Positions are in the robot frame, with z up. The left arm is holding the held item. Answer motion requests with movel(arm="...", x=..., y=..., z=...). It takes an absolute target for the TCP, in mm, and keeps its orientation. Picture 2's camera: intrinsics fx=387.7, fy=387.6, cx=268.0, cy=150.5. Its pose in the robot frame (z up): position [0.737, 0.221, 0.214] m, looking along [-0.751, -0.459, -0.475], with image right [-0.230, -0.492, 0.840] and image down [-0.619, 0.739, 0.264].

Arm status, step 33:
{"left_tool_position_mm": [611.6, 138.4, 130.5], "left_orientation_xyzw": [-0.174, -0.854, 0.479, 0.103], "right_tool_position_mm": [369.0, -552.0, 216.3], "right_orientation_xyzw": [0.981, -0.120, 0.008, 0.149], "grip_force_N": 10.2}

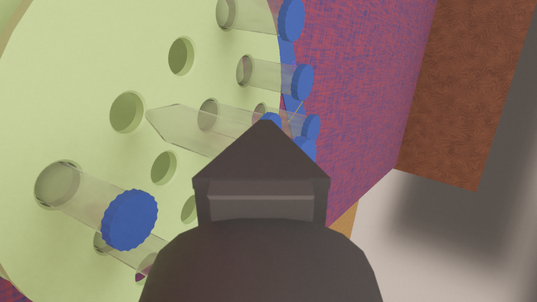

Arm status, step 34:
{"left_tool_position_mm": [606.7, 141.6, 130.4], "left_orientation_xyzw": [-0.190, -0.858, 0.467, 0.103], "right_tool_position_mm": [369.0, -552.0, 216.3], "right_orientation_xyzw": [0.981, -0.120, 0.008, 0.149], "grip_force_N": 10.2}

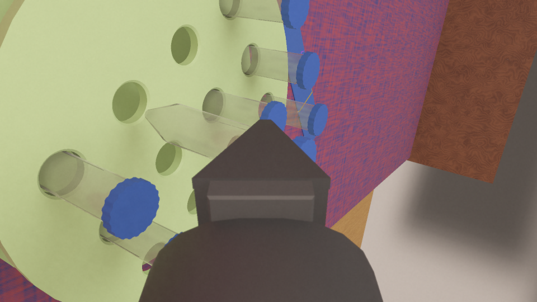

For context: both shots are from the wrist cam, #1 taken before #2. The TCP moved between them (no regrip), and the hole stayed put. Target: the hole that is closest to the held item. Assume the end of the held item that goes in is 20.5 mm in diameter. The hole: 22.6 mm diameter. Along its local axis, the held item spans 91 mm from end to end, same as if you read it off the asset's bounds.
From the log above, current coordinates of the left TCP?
[606.7, 141.6, 130.4]

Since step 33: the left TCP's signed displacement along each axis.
[-4.9, 3.2, -0.1]
